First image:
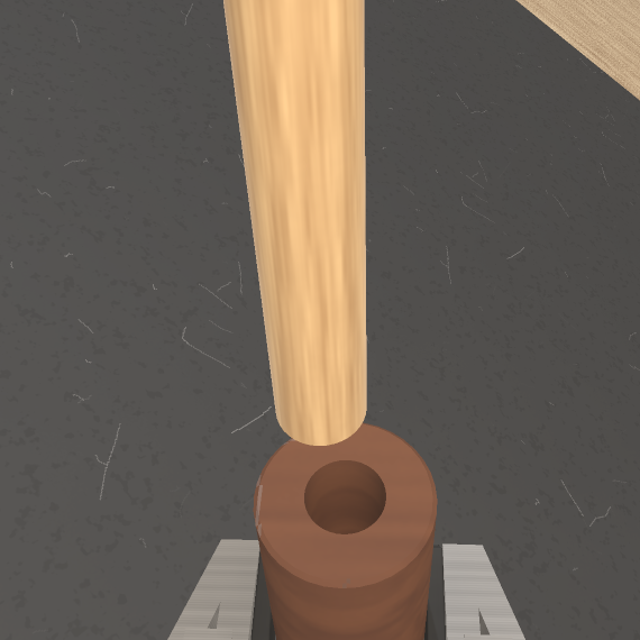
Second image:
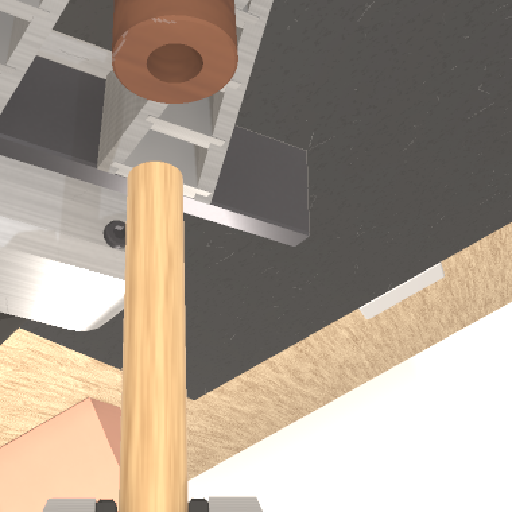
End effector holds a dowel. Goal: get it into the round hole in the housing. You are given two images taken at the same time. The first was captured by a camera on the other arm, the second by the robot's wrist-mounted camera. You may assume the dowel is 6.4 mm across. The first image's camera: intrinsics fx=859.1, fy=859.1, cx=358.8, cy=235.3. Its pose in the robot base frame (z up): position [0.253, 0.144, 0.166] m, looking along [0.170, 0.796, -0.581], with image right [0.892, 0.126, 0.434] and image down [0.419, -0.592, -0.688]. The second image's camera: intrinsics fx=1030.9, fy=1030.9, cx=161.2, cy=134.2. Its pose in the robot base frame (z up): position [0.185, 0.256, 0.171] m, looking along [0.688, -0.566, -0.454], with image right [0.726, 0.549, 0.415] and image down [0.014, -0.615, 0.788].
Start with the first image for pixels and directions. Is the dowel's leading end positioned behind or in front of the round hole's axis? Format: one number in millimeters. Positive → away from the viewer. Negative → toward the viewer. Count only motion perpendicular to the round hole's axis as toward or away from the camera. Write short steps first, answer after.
The first image: tip at [321, 412], round hole at [345, 495]
The second image: tip at [155, 174], round hole at [174, 63]
Let g be the gap along the axis, d the offset away from the first image's camera, and s the offset to the right in the first image
s ≈ -1.5 mm
In the first image it looks 5.7 mm out along the axis: 0.51 g + 0.86 d + 0.02 s = 5.7
In the second image it looks 12.8 mm out along the axis: 0.72 g - 0.64 d + 0.28 s = 12.8
Solving: g = 15.9 mm, d = -2.8 mm
=> -2.8
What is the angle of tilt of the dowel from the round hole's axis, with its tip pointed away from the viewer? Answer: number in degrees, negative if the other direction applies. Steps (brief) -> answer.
If it were straight, the dowel would be seen about 36° from end-on
It's seen about 36° from end-on
Its tail end leans 36 - 36 = 0°
=> 0
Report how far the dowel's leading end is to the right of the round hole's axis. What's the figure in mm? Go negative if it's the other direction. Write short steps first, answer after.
Tip at [321, 412], round hole at [345, 495]
Gap along the axis ≈ 16.0 mm
Pushed straight in, it lands at [329, 525]
Its miss has a component of 17.5 px to the left
Scale that way ≈ 11.76 px/mm
Offset = 17.5 / 11.76 = 1.5 mm
=> -1.5
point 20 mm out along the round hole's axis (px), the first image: [339, 346]
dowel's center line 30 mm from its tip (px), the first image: [296, 38]
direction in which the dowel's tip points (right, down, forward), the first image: [0.01, 0.73, 0.68]
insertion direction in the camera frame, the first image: [0.01, 0.73, 0.68]
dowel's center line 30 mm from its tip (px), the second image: [153, 416]
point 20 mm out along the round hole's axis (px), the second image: [176, 192]
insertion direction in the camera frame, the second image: [0.00, -0.77, 0.64]
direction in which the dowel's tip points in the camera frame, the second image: [0.00, -0.77, 0.64]
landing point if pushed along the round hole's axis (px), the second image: [155, 74]
